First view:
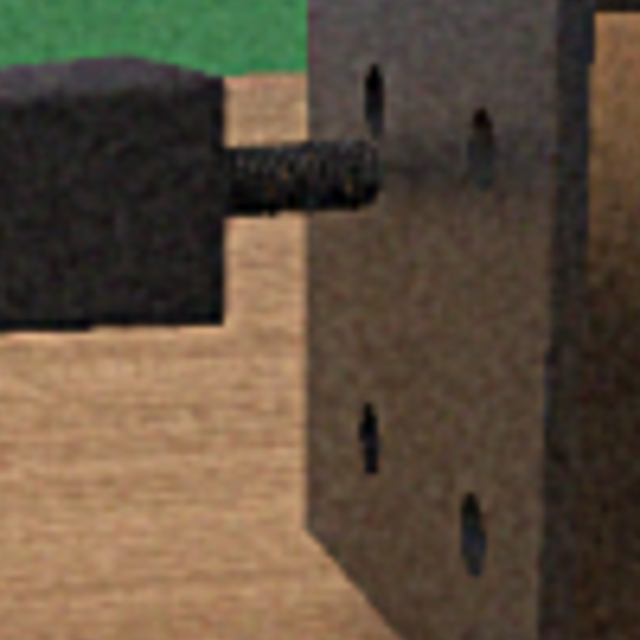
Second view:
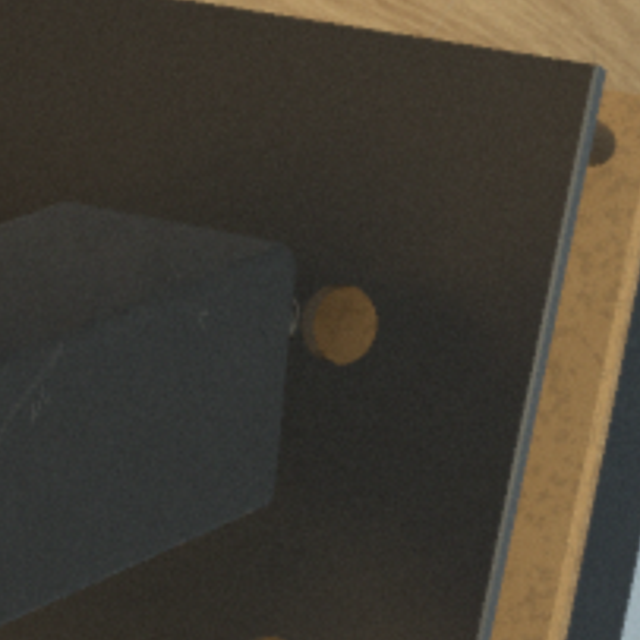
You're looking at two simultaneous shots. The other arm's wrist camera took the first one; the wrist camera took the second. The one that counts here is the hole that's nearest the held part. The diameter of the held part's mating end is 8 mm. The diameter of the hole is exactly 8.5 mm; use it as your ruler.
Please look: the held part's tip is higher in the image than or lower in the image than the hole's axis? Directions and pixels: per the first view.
Lower
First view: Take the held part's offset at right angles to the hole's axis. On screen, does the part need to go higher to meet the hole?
Yes
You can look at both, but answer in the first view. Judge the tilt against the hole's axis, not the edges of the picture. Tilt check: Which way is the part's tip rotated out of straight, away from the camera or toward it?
The tip is rotated 14.4° away from the camera.
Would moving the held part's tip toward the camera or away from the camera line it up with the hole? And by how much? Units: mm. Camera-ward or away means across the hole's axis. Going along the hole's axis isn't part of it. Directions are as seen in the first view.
0.9 mm toward
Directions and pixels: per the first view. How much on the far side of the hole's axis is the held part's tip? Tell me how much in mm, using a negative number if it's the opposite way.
0.9
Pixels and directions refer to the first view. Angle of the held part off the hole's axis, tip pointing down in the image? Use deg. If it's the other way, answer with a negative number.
-1.5
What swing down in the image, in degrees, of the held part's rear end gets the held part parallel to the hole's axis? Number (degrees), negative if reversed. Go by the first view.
-1.5
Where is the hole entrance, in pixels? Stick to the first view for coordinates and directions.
(374, 101)
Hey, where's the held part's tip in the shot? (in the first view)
(364, 173)
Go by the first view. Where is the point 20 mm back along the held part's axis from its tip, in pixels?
(200, 184)
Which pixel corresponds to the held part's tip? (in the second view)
(267, 311)
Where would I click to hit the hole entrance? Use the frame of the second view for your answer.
(338, 324)
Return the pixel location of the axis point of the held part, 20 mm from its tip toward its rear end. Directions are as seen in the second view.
(178, 347)
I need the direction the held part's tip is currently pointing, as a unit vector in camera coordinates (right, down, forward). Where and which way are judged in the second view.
[0.33, -0.24, 0.91]
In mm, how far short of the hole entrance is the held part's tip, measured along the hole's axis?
1.1 mm
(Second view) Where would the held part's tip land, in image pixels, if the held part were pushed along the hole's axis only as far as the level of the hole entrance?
(271, 312)
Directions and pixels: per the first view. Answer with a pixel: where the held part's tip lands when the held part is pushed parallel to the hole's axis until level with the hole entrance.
(374, 173)
